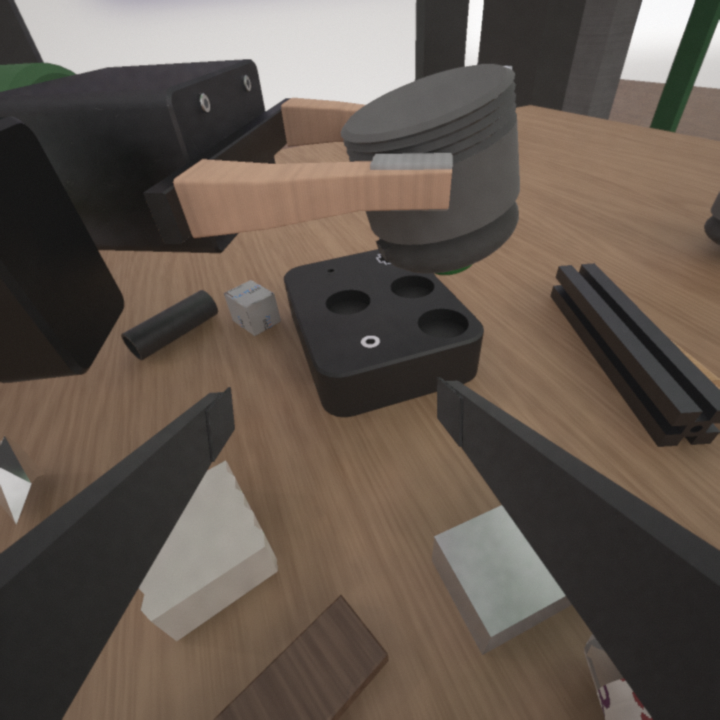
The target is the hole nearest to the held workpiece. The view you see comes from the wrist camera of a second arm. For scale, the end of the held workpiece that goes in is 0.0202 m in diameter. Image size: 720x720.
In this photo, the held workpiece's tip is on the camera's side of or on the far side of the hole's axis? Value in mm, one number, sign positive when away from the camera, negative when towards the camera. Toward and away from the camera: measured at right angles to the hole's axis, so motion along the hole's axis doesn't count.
-0.4
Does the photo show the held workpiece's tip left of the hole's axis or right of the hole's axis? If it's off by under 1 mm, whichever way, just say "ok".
Right
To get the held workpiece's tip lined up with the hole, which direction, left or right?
Left
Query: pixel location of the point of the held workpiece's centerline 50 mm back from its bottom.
(427, 130)
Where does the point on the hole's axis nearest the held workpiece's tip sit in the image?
(447, 260)
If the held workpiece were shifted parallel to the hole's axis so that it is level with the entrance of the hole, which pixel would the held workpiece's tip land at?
(446, 323)
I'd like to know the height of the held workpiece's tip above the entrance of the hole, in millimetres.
31.1 mm
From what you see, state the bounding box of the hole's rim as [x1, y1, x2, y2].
[417, 308, 468, 338]
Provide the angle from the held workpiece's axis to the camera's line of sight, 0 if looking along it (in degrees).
57 degrees
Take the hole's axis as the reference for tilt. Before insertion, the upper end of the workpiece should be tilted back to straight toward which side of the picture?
Right
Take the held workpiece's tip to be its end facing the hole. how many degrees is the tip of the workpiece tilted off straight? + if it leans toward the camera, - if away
-6°
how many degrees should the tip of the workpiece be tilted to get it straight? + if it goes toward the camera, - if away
+6°
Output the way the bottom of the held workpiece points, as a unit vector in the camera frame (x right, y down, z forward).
[0.31, 0.68, 0.67]
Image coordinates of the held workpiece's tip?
(451, 261)
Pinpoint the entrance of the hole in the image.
(442, 322)
